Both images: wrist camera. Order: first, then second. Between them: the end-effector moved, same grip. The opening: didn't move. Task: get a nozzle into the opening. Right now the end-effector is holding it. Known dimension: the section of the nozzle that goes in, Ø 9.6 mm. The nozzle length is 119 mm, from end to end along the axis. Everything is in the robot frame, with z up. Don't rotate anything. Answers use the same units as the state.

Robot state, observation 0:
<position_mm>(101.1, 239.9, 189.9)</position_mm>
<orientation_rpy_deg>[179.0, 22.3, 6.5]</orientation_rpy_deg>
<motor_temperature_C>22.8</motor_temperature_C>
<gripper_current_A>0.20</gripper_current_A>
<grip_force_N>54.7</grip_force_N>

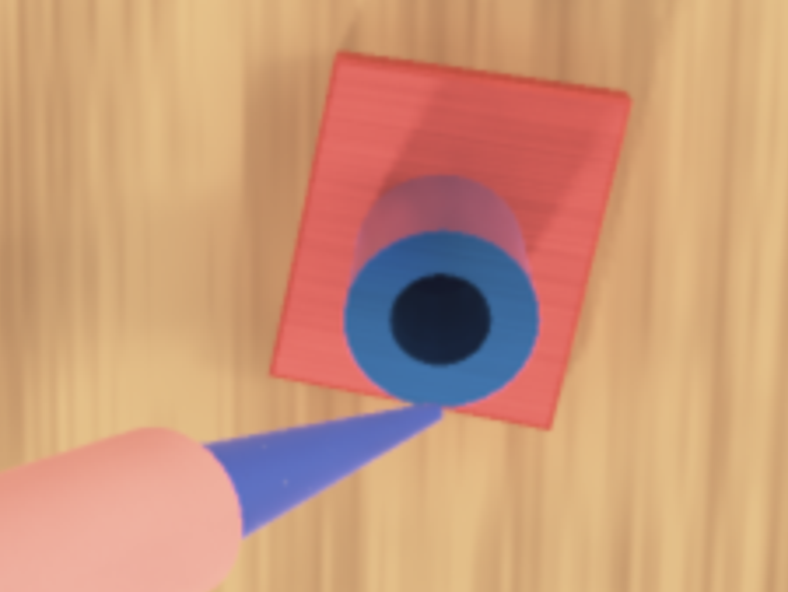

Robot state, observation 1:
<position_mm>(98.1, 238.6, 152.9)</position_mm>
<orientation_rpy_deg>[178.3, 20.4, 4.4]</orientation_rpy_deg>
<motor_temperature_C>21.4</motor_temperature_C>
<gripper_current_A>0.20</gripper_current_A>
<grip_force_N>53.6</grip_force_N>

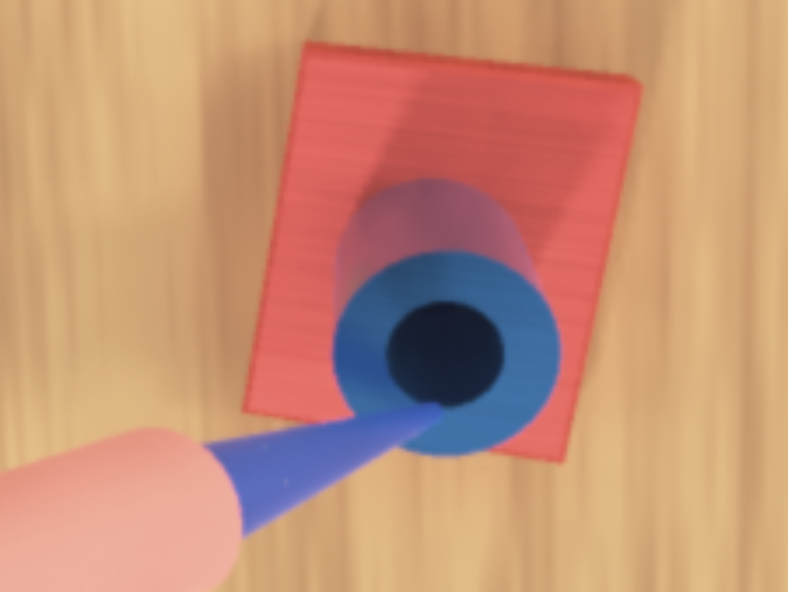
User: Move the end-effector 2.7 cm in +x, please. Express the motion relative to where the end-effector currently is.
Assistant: (27.0, 0.0, 0.0)

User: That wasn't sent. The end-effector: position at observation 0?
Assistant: (101.1, 239.9, 189.9)
